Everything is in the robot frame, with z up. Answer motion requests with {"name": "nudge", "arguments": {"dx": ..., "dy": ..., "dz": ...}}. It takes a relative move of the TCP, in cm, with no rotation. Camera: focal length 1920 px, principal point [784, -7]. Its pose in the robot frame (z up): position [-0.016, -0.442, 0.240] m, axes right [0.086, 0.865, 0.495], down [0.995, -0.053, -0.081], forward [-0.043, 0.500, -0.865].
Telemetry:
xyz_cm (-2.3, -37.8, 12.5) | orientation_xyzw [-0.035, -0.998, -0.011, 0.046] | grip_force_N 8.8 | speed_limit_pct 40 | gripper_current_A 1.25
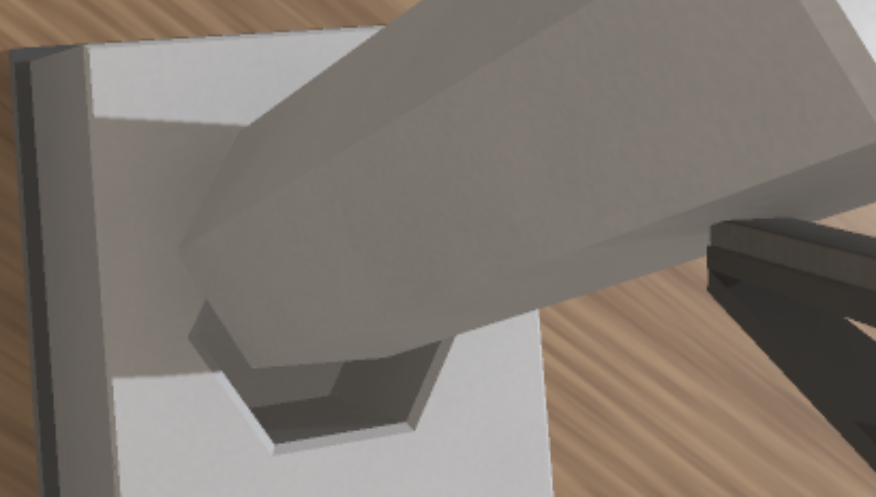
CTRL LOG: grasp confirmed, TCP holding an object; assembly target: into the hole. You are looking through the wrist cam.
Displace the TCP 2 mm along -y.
{"name": "nudge", "arguments": {"dx": 0.0, "dy": -0.2, "dz": 0.0}}
